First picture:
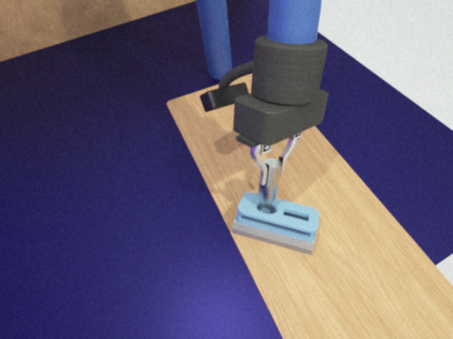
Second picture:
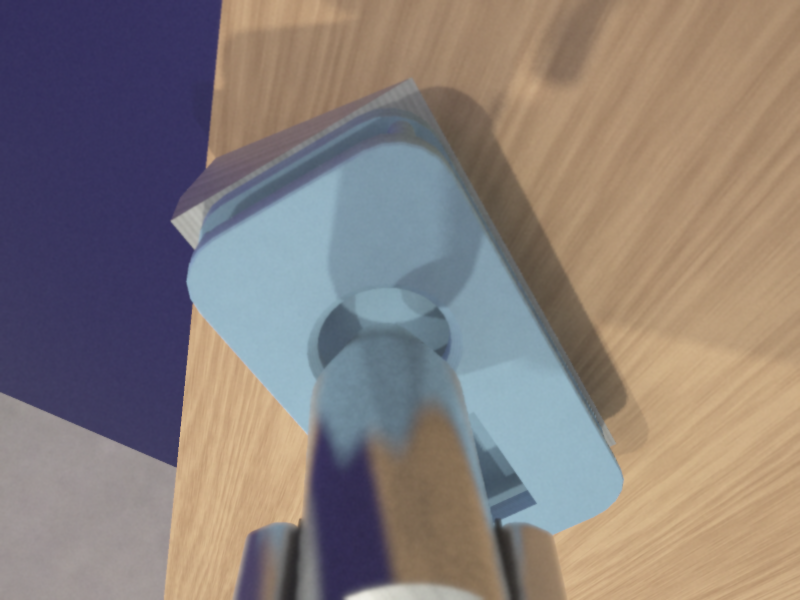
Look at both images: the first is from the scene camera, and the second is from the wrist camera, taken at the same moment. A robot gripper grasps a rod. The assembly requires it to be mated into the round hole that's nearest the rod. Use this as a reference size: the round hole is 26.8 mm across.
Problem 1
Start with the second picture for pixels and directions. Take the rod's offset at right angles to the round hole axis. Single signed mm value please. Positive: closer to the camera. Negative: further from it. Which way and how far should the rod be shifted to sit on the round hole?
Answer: -2.0
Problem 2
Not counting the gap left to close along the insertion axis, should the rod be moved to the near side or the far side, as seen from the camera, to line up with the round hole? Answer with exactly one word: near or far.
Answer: far
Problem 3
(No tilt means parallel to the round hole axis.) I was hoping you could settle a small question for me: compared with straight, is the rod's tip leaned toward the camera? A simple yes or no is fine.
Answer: No
